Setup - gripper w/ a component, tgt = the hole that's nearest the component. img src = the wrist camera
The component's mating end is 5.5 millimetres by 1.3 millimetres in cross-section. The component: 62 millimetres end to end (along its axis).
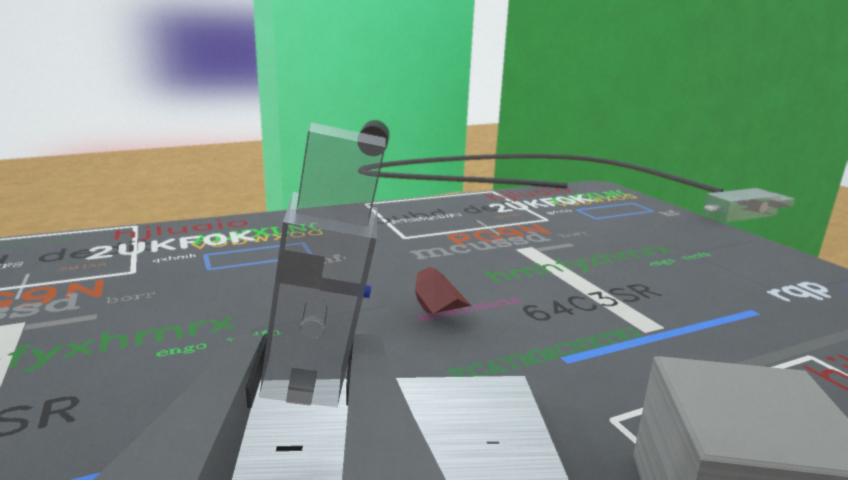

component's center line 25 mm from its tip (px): (315, 311)
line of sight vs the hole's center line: 49°
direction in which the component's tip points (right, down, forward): [-0.24, 0.86, 0.46]
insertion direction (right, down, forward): [-0.04, 0.94, 0.35]

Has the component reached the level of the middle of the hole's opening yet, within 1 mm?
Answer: no
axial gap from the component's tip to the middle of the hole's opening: 12 mm
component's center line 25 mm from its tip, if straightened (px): (293, 299)
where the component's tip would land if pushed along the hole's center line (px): (300, 445)
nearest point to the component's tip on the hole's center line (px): (286, 404)

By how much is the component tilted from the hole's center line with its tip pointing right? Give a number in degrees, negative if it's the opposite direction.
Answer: -9

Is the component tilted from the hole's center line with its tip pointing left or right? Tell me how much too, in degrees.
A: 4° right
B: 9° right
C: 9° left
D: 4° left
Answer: C

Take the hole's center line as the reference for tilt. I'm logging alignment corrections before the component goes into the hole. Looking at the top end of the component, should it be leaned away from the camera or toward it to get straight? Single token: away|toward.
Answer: away

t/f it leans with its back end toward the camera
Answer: true

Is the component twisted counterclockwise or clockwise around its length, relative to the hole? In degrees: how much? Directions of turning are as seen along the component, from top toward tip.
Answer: 0°
